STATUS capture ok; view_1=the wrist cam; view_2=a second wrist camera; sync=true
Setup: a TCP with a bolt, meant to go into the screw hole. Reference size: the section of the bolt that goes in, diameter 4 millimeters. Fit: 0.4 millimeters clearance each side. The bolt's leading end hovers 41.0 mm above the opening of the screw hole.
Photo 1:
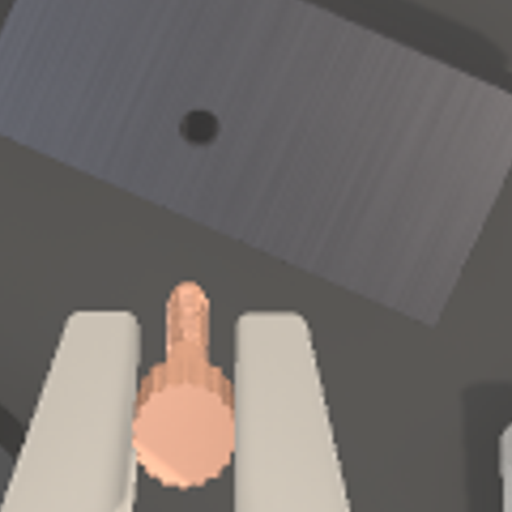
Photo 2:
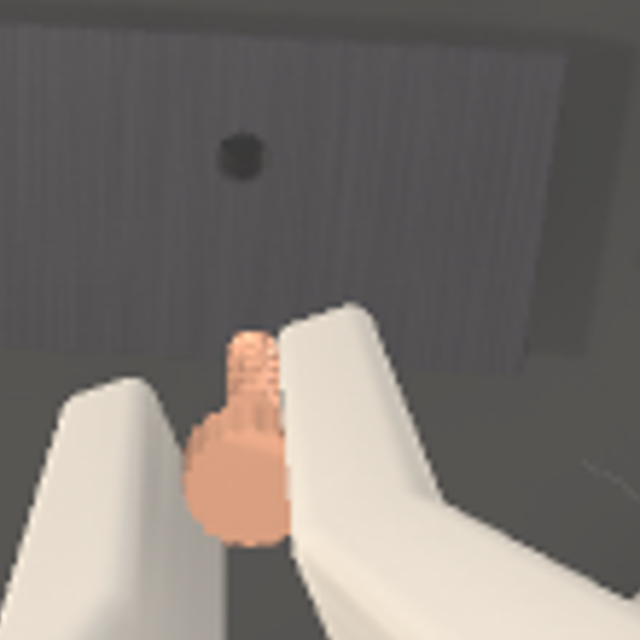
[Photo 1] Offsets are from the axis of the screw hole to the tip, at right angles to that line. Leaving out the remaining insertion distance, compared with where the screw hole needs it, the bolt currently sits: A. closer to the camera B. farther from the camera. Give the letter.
A

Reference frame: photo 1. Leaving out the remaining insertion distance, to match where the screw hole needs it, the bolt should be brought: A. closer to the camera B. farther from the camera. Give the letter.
B
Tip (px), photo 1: (188, 300)
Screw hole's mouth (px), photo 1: (199, 128)
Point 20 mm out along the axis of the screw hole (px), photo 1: (195, 207)
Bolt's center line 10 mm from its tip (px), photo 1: (186, 362)
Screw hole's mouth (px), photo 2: (243, 158)
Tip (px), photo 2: (252, 351)
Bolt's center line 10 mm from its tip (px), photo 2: (252, 415)
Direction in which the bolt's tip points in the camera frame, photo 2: [0.04, -0.43, 0.90]
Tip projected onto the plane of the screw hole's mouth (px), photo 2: (250, 175)
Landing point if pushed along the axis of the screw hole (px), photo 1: (199, 114)

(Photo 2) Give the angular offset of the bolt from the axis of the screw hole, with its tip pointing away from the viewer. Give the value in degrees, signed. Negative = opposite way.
-2
